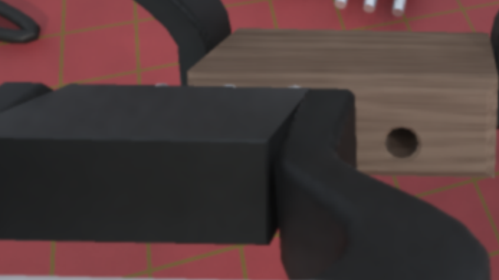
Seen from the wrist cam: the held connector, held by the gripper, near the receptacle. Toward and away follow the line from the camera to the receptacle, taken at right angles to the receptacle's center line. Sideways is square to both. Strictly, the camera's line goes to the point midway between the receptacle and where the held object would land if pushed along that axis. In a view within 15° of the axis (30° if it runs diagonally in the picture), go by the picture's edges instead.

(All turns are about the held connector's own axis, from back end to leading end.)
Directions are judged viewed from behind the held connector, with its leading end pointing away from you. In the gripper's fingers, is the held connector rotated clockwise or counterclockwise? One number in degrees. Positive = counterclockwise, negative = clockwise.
0.0

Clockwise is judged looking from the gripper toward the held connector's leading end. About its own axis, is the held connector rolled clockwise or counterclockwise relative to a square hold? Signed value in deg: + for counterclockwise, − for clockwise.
0.0

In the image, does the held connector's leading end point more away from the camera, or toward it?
away
